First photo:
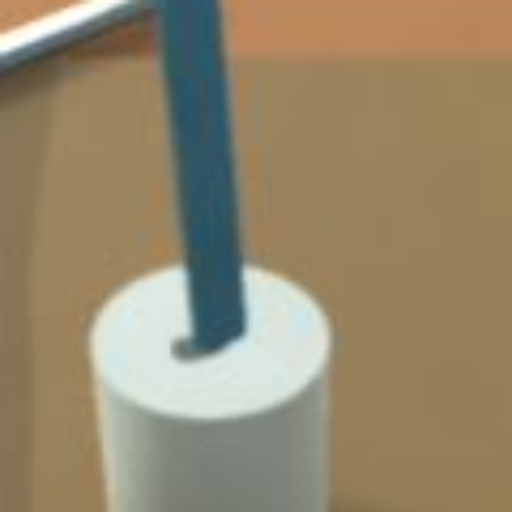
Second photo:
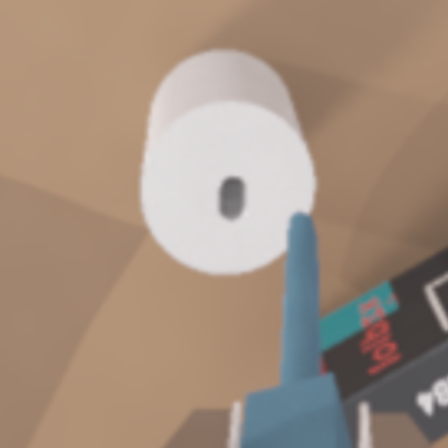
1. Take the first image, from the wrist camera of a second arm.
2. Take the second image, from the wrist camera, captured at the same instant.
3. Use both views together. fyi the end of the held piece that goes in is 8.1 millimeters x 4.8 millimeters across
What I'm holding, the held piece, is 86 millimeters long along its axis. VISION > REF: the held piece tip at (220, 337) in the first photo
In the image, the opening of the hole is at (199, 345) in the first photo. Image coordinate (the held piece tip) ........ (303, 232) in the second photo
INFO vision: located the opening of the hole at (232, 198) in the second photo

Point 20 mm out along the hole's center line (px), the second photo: (236, 240)
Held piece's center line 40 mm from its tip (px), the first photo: (192, 52)
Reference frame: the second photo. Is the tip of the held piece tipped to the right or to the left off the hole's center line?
Right
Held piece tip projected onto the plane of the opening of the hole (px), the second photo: (296, 208)
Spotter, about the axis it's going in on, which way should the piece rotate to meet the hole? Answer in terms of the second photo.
Clockwise
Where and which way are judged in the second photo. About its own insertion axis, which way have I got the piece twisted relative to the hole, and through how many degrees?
Counterclockwise, through 16 degrees.
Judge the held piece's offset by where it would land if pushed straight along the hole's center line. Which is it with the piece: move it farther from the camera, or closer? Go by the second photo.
Move it closer to the camera, 4.5 mm.
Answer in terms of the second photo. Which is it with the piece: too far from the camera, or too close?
Too far from the camera, 4.5 mm.
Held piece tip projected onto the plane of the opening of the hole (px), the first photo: (223, 403)
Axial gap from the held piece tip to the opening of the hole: 11.7 mm
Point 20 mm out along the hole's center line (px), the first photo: (193, 229)
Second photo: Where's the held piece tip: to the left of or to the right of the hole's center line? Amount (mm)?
Right, 11.8 mm
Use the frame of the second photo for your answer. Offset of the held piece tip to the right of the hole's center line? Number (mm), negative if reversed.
11.8
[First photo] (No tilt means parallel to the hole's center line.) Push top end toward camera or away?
toward
